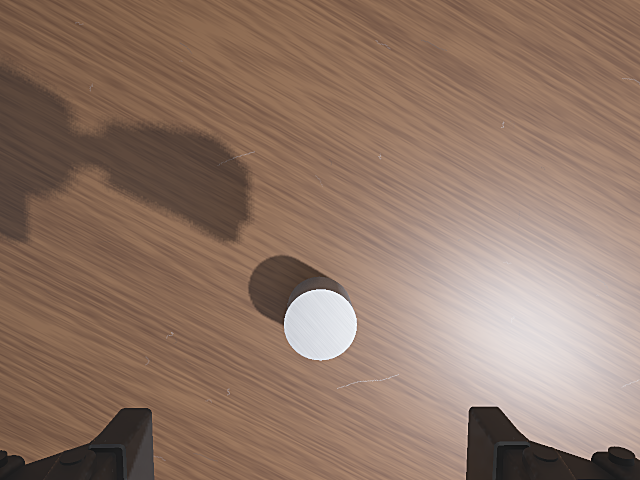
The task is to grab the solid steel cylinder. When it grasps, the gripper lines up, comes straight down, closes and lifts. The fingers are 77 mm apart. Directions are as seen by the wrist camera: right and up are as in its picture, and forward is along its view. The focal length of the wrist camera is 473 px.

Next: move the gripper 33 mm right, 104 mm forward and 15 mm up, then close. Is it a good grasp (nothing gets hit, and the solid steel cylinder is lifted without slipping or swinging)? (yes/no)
no

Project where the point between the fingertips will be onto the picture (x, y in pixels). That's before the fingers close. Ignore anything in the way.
[386, 316]

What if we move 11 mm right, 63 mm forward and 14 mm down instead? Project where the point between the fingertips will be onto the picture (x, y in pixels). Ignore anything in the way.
[342, 410]

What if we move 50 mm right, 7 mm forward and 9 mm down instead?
[504, 467]

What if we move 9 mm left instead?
[274, 445]
